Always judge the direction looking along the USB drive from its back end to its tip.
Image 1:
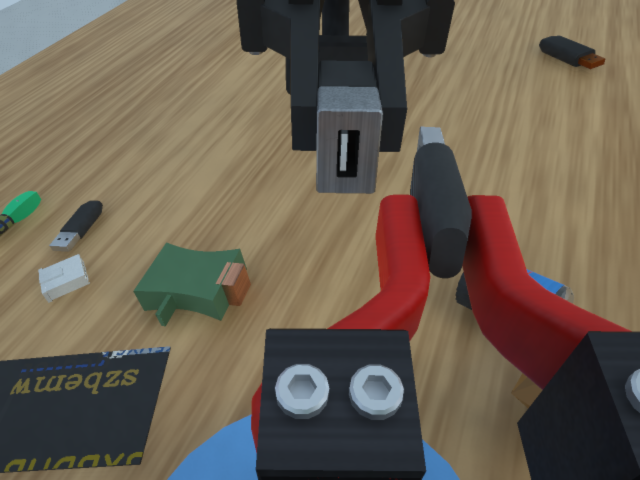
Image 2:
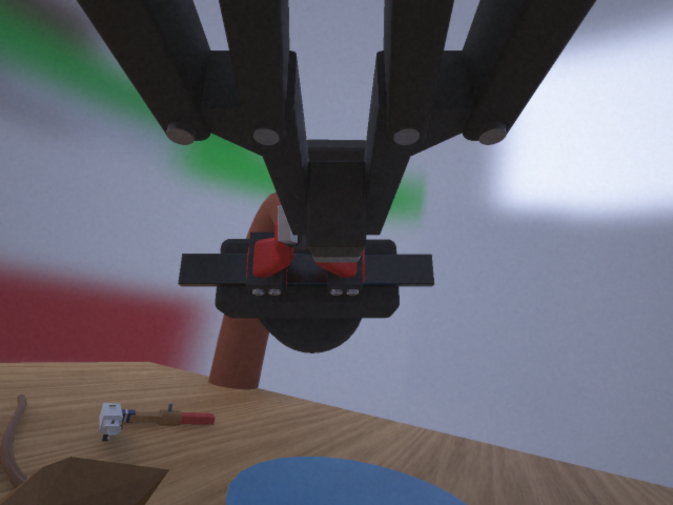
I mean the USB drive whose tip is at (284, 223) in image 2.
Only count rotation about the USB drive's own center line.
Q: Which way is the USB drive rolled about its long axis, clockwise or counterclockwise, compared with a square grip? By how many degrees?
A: 0 deg
